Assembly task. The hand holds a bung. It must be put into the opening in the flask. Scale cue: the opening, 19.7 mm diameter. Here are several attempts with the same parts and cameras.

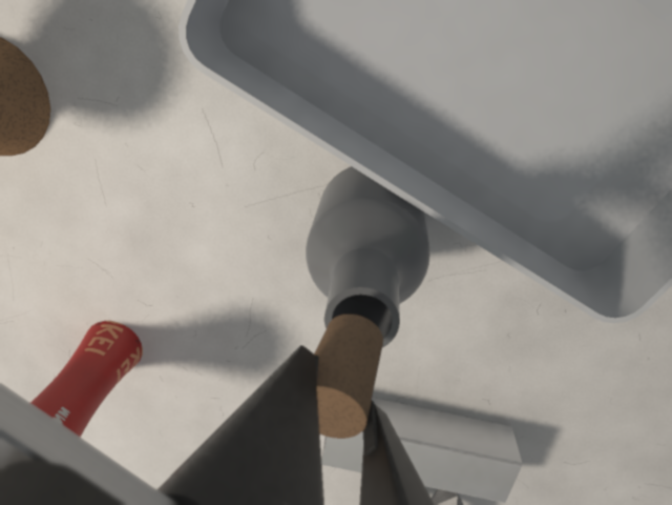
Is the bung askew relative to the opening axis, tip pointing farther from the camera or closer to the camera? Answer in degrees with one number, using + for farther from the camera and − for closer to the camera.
-11.8

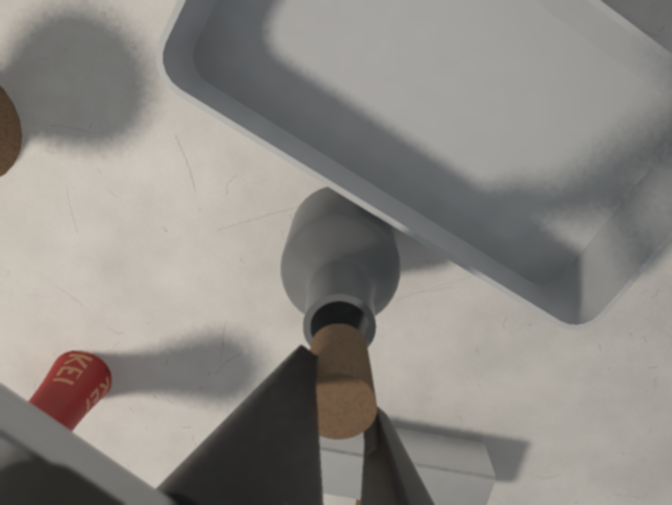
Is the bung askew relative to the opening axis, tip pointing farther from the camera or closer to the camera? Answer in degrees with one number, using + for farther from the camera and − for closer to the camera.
0.0

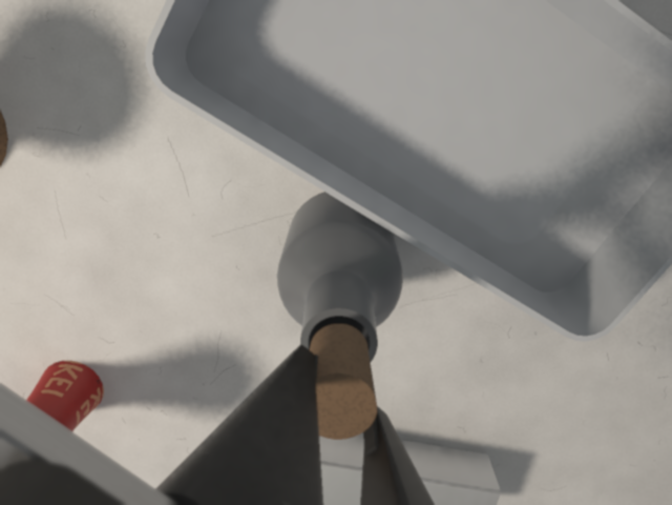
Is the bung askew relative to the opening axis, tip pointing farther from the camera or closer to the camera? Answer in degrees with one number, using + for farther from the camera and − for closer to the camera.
0.1

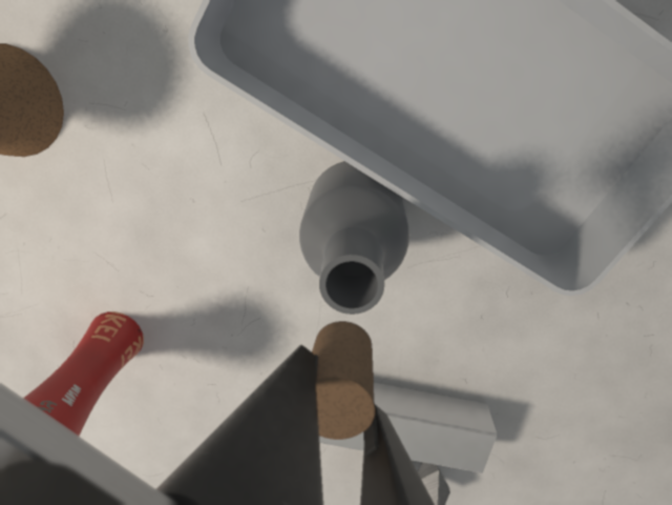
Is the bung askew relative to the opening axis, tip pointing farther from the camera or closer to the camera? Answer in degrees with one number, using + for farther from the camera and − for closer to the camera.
-2.3
